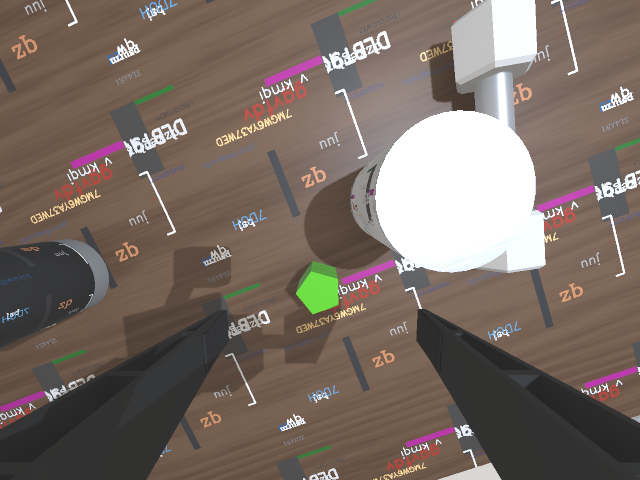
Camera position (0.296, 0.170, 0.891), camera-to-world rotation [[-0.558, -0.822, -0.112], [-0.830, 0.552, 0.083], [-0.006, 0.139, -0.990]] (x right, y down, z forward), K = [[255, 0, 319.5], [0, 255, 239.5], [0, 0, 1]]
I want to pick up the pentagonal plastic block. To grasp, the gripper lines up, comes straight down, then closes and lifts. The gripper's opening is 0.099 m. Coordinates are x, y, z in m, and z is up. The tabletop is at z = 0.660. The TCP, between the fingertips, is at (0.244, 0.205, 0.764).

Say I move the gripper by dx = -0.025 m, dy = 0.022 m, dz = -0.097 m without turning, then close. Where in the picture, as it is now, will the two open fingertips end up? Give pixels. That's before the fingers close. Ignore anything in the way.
(263, 309) and (371, 309)

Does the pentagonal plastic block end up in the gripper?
No.
